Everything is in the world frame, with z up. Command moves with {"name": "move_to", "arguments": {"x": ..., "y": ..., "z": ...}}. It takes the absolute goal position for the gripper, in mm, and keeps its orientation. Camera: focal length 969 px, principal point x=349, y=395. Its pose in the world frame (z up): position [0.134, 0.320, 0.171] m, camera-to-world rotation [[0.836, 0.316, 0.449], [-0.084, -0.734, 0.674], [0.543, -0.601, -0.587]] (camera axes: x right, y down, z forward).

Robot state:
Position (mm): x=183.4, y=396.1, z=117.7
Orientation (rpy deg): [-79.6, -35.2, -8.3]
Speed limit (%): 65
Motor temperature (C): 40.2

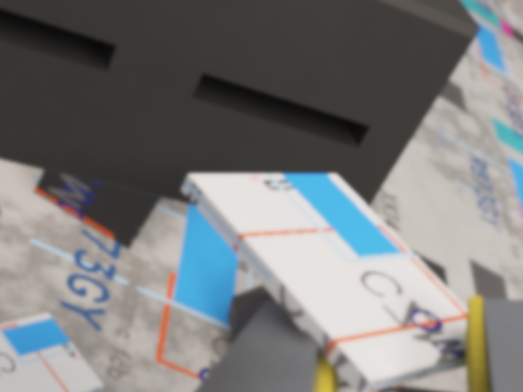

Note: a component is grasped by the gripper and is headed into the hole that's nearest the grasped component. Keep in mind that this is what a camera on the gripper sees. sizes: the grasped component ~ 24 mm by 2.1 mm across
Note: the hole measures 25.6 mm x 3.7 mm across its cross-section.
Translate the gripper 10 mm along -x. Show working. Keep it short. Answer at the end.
Now at x=183.4, y=396.1, z=117.7
Move by x=-10.0, y=0.0, z=0.0
x: 183.4 - 10.0 = 173.4
y: 396.1 + 0.0 = 396.1
z: 117.7 + 0.0 = 117.7
Answer: {"name": "move_to", "arguments": {"x": 173.4, "y": 396.1, "z": 117.7}}

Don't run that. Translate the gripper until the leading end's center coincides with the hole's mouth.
{"name": "move_to", "arguments": {"x": 187.5, "y": 415.0, "z": 117.2}}

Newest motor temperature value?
40.2 C
